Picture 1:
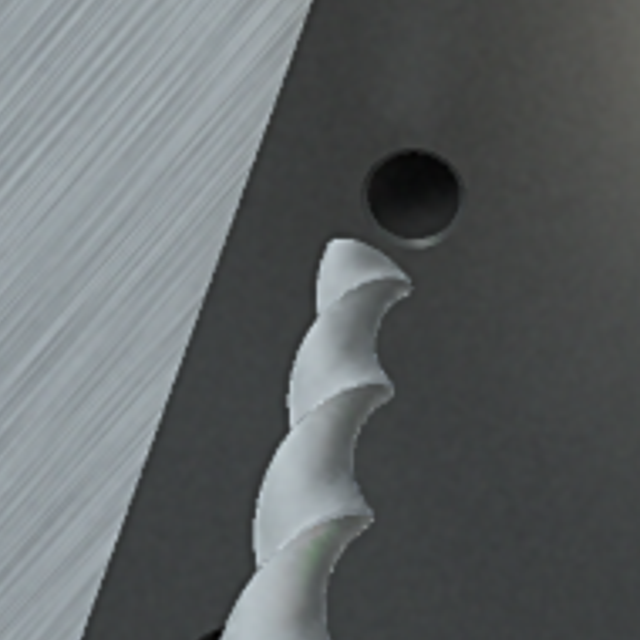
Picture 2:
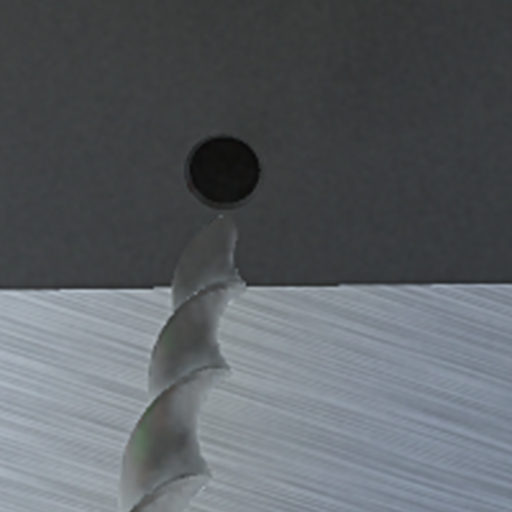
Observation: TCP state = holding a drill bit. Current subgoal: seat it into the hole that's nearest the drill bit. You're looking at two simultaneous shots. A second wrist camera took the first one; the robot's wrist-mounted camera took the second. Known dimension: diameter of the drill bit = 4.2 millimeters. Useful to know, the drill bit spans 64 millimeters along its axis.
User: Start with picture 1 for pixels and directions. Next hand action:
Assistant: Move the drill bit 0.001 m to the right. Then push it straight in.
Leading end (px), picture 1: [368, 267]
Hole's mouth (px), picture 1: [413, 198]
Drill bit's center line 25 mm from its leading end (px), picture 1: [308, 543]
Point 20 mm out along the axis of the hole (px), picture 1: [380, 376]
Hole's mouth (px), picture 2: [224, 172]
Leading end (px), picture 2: [219, 246]
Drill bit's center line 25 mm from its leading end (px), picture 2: [170, 453]
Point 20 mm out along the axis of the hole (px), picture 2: [192, 301]
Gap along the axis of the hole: 0.009 m
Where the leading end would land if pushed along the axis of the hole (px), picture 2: [231, 192]
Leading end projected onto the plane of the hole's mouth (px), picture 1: [383, 196]
